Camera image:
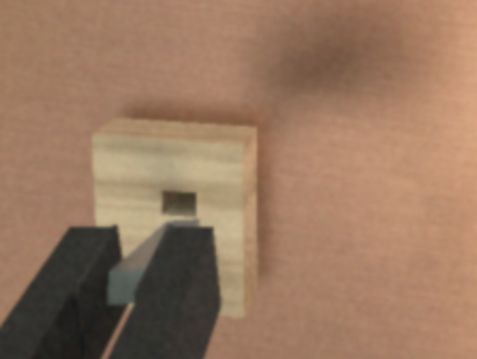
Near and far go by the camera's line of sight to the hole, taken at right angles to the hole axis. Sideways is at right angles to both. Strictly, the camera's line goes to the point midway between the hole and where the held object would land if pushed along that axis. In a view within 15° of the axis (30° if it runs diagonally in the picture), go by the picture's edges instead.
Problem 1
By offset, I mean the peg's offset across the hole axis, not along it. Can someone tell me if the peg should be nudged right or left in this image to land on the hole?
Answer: It should be nudged left.
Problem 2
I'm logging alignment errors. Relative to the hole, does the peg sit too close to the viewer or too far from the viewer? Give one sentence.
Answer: It sits too far from the viewer.
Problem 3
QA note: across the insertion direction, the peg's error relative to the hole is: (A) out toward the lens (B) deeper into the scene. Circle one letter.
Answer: B
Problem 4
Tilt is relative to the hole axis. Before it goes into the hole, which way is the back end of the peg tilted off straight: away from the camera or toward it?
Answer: The back end is tilted 23° toward the camera.
